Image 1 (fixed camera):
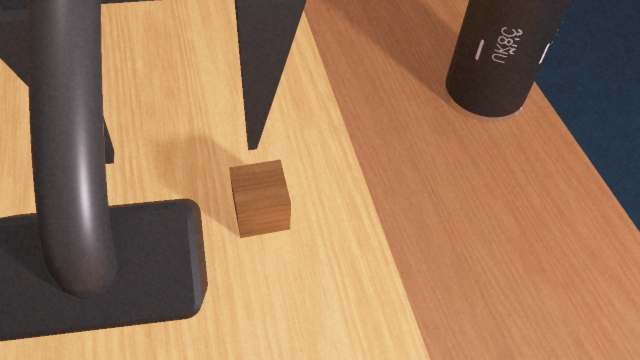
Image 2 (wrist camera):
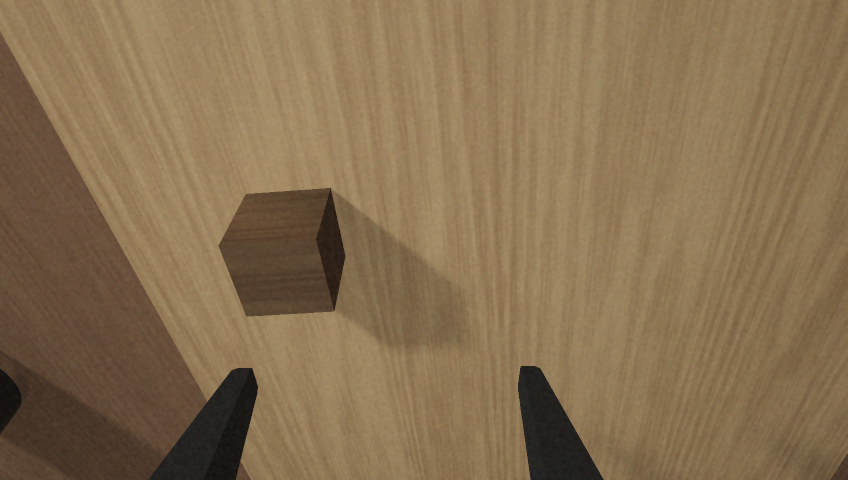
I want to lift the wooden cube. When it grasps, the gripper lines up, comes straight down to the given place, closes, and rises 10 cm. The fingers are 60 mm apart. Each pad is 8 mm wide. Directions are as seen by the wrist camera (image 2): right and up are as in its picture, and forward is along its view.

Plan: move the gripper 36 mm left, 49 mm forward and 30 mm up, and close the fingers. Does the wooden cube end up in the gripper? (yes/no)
yes

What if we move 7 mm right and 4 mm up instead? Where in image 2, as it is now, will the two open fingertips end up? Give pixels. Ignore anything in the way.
[284, 362] and [549, 360]

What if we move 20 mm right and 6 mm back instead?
[337, 384] and [615, 382]

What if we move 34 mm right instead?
[404, 377] and [669, 375]

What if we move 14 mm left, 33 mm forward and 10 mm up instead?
[245, 312] and [451, 310]

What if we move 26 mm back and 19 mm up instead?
[208, 311] and [545, 308]
